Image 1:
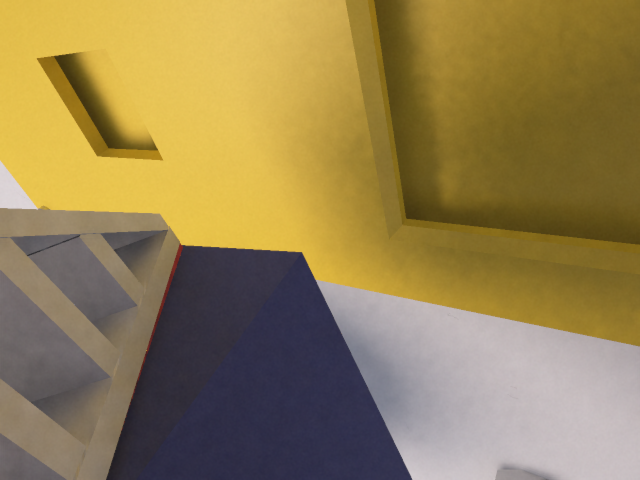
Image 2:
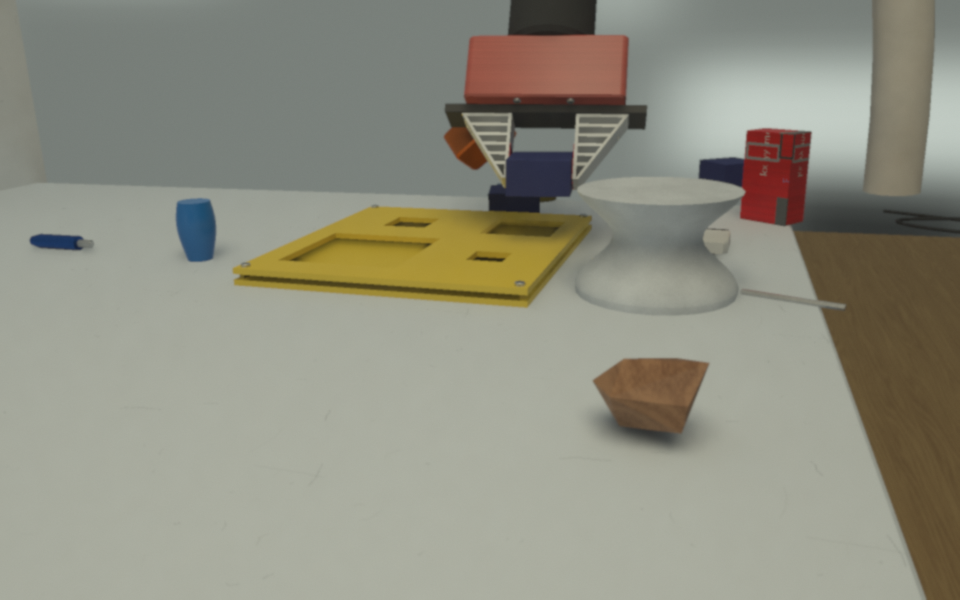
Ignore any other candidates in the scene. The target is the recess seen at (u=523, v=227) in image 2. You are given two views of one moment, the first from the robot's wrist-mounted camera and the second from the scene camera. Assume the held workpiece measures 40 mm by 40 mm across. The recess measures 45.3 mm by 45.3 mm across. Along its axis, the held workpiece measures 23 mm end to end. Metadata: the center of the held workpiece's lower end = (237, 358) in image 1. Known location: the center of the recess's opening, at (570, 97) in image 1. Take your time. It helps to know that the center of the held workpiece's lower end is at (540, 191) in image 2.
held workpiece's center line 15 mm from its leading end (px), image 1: (160, 466)
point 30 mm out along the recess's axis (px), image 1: (518, 293)
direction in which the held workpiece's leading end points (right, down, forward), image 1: [0.47, -0.65, 0.60]
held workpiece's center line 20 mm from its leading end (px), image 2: (540, 160)
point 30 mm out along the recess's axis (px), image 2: (523, 184)
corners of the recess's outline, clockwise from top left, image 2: (482, 232), (501, 219), (562, 222), (548, 236)
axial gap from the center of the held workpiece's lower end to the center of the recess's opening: 31.7 mm
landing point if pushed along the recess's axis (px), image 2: (540, 239)
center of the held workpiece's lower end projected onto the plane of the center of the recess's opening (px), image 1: (340, 212)
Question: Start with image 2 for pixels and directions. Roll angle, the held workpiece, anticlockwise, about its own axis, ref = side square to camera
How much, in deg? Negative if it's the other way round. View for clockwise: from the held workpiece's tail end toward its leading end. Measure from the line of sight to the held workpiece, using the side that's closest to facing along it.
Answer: -6
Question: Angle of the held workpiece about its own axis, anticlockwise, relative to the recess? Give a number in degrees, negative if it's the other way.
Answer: 8
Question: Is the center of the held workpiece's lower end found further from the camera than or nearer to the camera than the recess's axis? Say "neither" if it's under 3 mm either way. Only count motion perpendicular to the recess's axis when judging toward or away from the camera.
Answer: nearer
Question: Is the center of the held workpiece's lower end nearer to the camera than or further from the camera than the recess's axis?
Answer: nearer
